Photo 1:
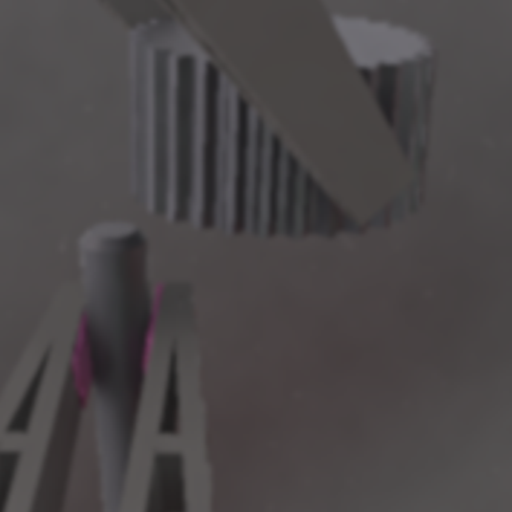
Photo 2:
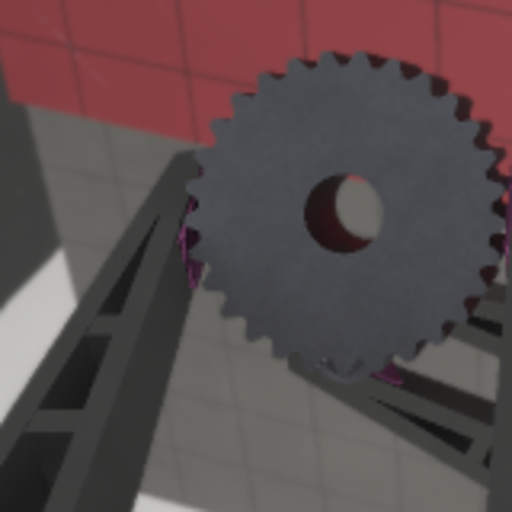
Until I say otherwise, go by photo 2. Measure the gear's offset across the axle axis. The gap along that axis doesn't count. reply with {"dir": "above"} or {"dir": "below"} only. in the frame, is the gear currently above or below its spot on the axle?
{"dir": "above"}
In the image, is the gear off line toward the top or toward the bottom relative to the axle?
Toward the top
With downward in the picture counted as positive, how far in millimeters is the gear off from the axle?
-19.0 mm
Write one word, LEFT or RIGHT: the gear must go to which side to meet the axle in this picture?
LEFT
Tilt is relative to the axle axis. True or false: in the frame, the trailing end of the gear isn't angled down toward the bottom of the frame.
True
